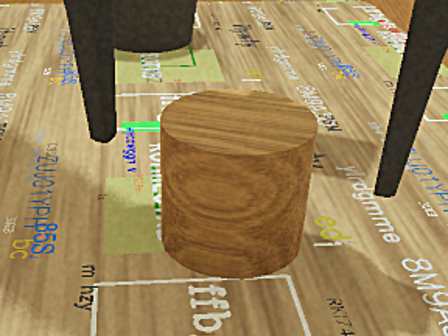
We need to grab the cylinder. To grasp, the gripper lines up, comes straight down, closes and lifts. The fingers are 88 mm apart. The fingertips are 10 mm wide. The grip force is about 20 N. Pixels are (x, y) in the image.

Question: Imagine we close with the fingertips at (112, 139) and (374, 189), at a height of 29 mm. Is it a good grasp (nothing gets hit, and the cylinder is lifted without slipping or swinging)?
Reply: Yes
